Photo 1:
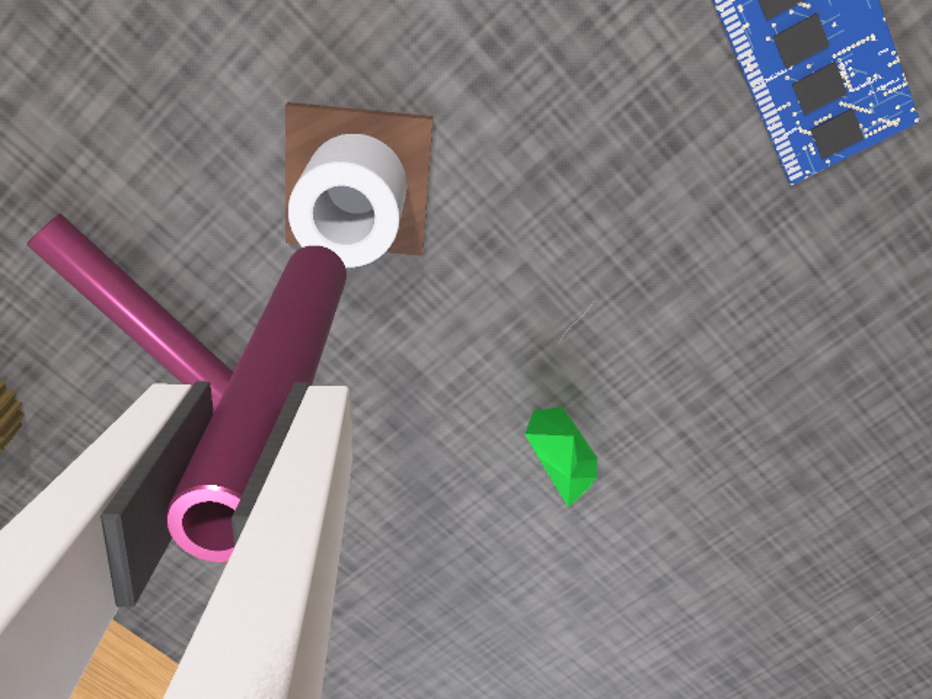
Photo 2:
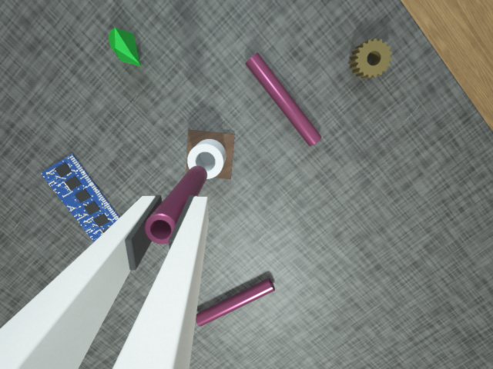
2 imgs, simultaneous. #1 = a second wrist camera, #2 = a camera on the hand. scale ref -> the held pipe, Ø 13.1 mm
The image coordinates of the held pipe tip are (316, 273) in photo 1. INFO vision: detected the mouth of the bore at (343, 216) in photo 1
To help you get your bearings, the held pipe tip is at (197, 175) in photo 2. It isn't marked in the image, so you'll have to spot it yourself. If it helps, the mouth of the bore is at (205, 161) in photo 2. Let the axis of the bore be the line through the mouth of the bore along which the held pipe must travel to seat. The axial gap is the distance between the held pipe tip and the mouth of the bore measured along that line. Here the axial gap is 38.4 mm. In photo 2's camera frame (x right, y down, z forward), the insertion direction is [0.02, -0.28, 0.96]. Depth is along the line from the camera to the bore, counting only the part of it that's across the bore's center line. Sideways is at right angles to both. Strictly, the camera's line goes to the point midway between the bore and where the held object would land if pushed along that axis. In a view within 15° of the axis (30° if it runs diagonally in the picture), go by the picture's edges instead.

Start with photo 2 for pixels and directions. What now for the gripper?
It's lined up and straight, so guide it straight in.
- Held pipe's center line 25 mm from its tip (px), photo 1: (295, 324)
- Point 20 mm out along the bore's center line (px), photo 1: (331, 245)
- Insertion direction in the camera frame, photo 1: [0.02, -0.47, 0.88]
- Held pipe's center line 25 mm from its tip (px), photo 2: (190, 185)
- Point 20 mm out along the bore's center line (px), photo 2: (201, 167)
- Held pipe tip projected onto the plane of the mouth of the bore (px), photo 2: (206, 162)
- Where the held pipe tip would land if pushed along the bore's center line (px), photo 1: (341, 213)
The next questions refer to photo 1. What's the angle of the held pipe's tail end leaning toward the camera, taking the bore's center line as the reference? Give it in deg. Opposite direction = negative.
0
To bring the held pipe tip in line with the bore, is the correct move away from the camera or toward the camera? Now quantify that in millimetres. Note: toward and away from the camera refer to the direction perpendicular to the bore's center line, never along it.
Away, 0.6 mm
